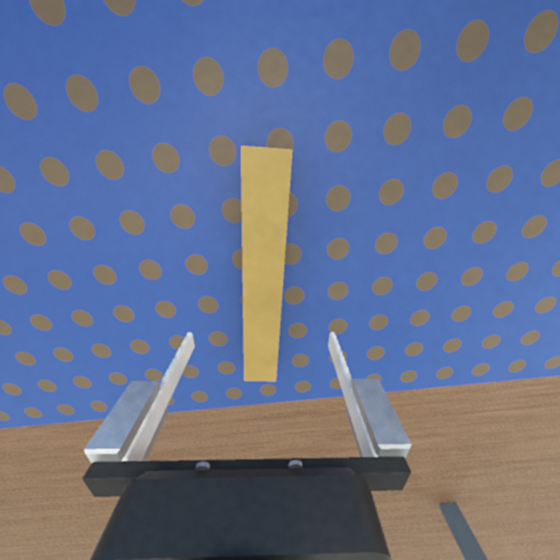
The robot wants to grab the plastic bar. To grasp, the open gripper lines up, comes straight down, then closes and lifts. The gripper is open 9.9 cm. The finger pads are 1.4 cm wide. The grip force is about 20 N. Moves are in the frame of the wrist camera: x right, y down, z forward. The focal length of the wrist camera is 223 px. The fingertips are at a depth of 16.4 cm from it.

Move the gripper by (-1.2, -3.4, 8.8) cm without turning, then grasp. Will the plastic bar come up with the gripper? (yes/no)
yes

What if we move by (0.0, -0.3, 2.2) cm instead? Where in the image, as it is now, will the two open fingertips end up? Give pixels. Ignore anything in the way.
(203, 328) and (323, 328)

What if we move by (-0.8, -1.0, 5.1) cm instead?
(206, 315) and (309, 315)
